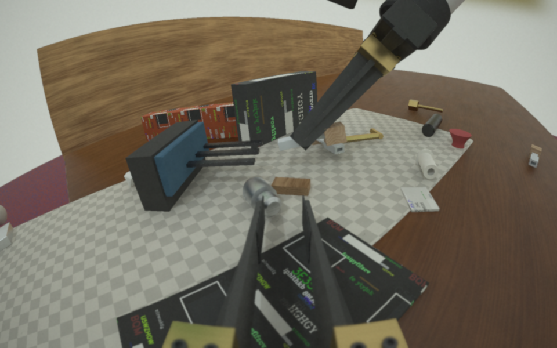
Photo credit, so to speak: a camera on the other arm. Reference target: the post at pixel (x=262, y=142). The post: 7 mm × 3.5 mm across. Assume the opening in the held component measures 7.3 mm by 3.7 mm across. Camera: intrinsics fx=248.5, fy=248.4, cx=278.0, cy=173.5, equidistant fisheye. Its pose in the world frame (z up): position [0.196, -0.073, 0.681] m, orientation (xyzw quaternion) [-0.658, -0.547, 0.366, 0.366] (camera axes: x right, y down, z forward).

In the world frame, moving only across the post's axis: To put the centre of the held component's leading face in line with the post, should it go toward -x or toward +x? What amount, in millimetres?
Hard to tell from this view: somewhere between 14.0 mm -x and 3.0 mm -x. I'd look again from closer, or from another side.

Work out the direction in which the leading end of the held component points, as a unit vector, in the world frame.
[-0.13, -0.98, -0.15]

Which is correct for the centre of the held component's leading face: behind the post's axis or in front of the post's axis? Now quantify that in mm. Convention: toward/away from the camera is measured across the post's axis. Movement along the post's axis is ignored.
Can't tell exactly from this view: probably between 18.0 mm in front and 4.0 mm behind. I'd look again from closer, or from another side.

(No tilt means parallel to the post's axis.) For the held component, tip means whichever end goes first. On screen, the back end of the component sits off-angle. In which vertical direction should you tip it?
Down

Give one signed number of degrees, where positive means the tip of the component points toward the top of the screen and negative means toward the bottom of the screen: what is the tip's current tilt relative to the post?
-10

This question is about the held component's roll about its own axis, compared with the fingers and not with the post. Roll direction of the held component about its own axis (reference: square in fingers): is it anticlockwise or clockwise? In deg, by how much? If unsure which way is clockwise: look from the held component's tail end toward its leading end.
Hard to tell from this view: probably between 13° clockwise and 23° anticlockwise. A closer look or another angle would help.

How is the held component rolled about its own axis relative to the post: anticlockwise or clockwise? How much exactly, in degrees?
Hard to tell from this view: somewhere between 8° clockwise and 28° anticlockwise. I'd look again from closer, or from another side.

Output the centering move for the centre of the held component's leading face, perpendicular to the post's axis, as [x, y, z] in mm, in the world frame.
[-7.8, 1.8, -0.1]

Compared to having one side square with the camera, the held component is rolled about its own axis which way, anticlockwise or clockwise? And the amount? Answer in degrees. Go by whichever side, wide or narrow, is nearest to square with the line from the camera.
Hard to tell from this view: somewhere between 4° anticlockwise and 40° anticlockwise. A closer look or another angle would help.

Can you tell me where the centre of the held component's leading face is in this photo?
(278, 144)

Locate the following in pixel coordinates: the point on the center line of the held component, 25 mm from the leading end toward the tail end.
(305, 139)

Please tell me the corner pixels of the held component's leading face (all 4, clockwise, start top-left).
(277, 138), (280, 147), (279, 151), (277, 142)

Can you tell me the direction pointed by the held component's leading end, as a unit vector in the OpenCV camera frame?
[-0.97, 0.20, 0.11]

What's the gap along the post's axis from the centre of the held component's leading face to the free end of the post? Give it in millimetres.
16.6 mm

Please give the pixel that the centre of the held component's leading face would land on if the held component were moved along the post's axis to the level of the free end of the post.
(261, 145)

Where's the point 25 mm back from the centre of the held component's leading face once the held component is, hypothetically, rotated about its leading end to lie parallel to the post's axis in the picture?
(305, 143)
